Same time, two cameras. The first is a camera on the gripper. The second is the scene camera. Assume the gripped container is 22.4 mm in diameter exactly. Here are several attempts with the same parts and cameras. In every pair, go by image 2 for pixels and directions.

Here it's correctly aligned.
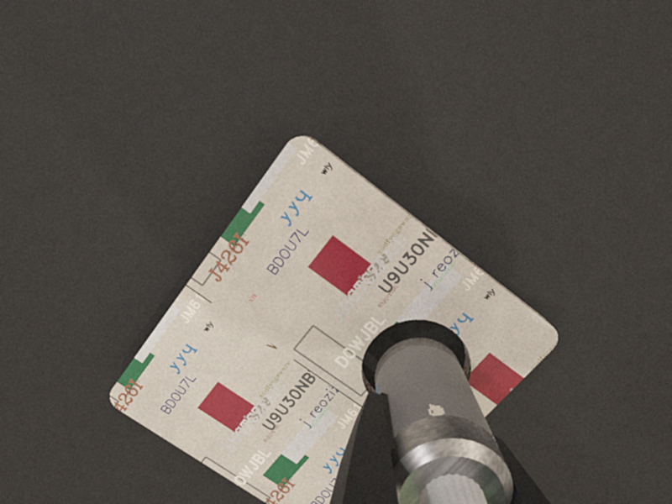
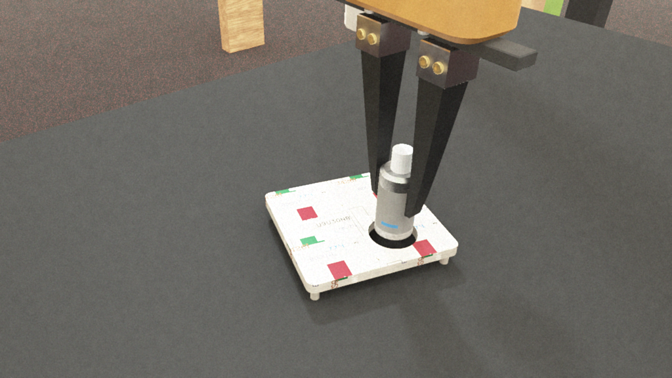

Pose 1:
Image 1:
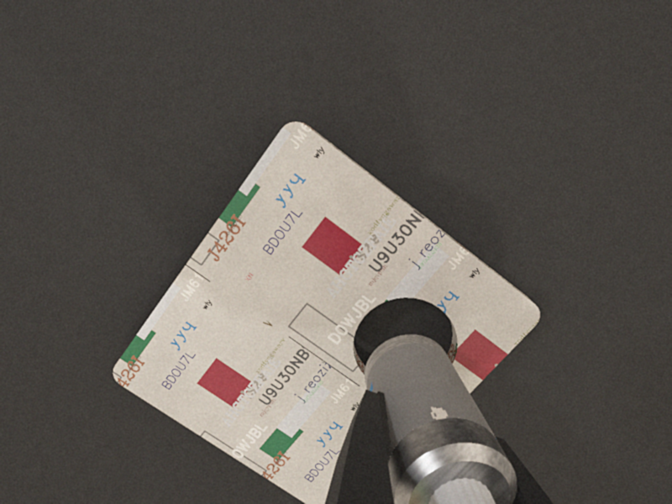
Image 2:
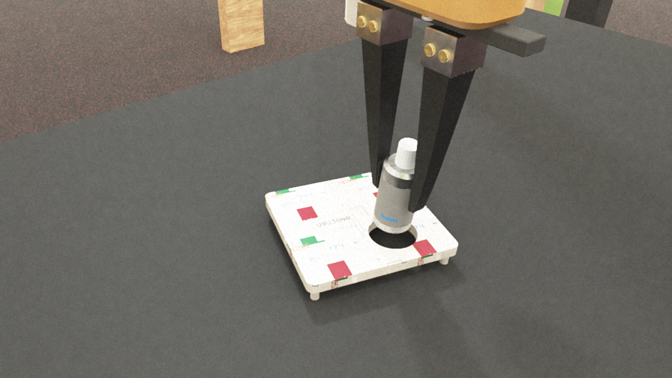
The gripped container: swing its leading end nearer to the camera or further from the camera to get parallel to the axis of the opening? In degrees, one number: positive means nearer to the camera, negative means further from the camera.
5

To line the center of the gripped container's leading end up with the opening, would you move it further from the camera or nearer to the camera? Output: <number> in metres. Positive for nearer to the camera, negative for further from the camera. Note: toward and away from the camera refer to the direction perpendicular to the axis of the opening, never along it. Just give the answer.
-0.0016

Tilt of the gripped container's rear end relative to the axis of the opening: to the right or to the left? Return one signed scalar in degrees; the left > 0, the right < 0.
-5
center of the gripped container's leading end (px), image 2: [391, 221]
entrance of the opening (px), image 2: [392, 232]
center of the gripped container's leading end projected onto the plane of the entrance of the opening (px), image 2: [390, 233]

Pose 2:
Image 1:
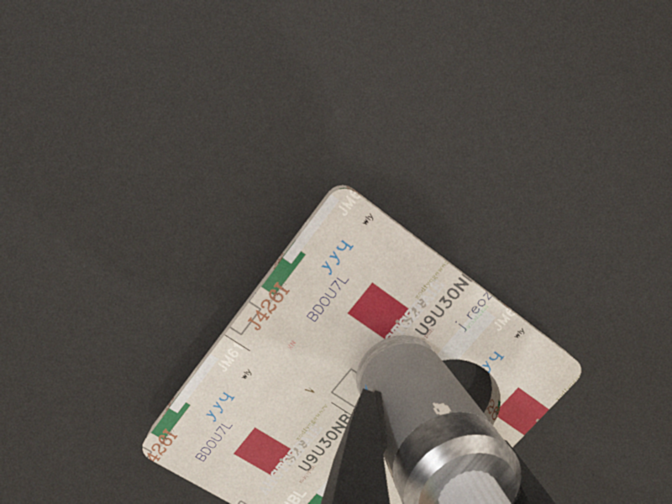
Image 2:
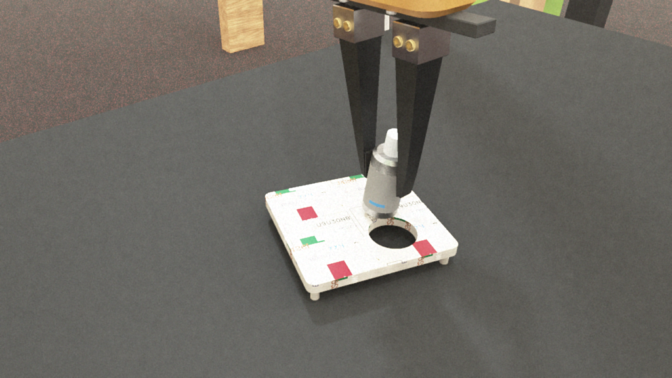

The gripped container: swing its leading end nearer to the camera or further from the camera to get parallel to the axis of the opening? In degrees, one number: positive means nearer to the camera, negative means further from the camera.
3

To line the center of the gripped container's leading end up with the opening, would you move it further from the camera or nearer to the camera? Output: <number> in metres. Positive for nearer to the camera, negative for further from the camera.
0.0180

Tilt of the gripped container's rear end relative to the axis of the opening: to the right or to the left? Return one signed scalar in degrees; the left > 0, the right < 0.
-6
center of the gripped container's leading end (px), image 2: [379, 208]
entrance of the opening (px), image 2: [392, 232]
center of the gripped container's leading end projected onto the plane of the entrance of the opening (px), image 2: [378, 211]
